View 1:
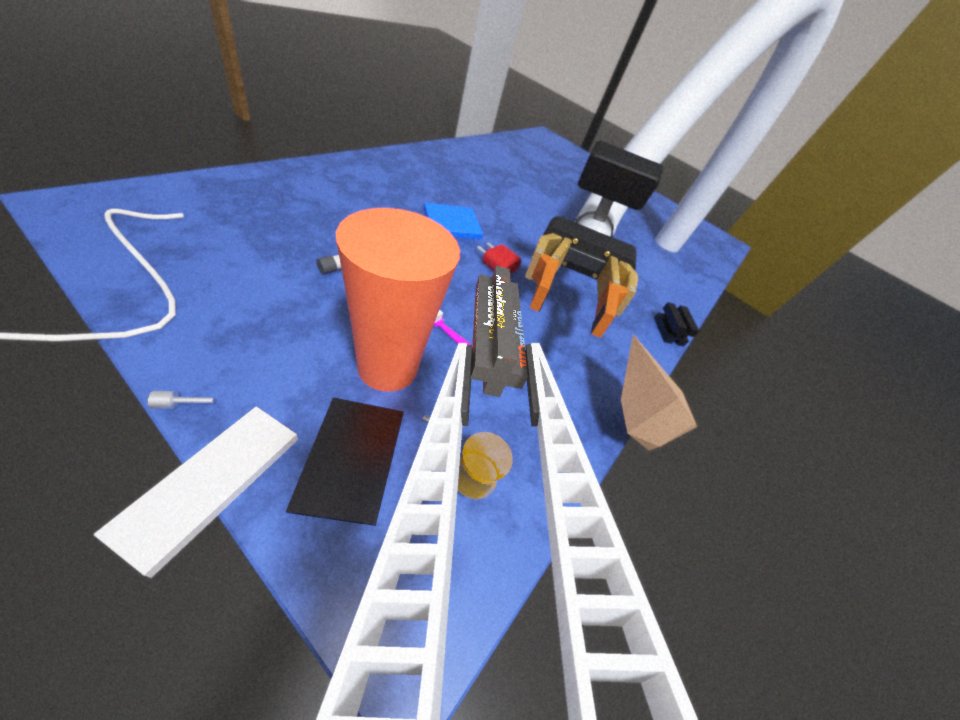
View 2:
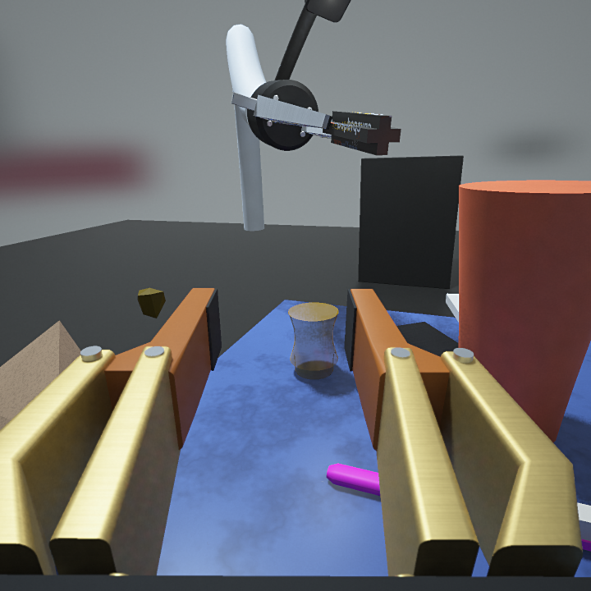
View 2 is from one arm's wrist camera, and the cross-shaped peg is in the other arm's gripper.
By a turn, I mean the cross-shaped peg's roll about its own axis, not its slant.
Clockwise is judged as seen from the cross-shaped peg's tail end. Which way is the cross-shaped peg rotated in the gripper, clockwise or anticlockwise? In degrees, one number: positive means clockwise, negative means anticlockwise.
+16
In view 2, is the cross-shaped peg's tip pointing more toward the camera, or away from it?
Toward
